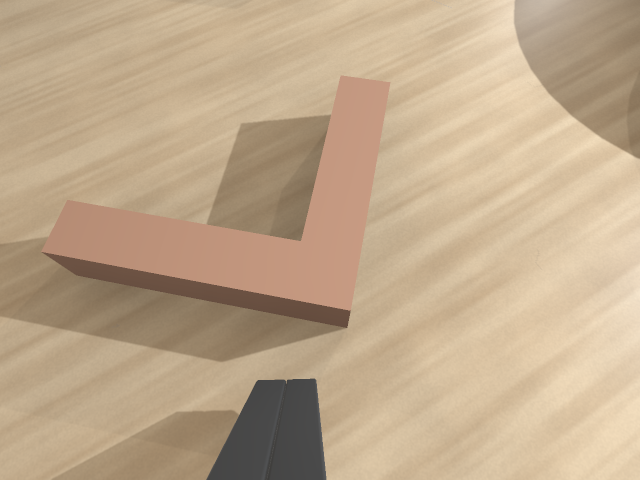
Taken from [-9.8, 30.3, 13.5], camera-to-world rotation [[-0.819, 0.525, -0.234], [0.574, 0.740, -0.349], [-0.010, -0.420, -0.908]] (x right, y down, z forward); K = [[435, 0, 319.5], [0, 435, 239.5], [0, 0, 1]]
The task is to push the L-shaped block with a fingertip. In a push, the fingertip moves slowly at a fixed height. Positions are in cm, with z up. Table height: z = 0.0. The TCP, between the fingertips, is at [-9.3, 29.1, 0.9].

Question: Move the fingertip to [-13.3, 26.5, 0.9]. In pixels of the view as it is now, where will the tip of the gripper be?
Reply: [348, 261]

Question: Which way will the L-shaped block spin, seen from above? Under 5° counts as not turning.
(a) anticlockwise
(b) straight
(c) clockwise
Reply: a
